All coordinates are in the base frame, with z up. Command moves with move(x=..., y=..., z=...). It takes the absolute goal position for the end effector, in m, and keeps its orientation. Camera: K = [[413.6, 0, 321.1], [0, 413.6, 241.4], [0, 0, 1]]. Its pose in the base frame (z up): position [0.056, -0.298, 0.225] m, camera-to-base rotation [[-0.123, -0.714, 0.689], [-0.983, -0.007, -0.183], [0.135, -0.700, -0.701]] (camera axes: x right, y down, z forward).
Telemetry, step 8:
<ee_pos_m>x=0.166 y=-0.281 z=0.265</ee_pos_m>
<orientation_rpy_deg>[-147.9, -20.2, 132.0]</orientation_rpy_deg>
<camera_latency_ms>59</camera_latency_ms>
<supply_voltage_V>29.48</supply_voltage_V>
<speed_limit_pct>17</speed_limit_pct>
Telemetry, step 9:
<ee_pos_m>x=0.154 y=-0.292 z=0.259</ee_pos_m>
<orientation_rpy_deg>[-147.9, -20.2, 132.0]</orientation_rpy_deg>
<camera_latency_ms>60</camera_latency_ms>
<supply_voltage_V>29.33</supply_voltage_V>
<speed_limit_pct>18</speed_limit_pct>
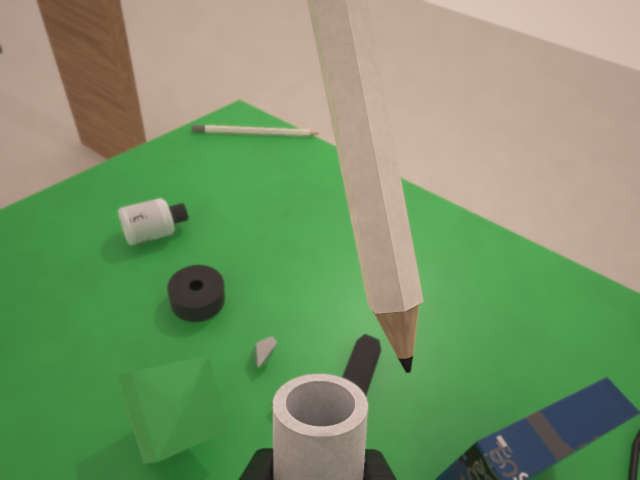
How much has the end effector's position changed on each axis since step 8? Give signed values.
x=-0.012 y=-0.011 z=-0.006
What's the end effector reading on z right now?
0.259 m
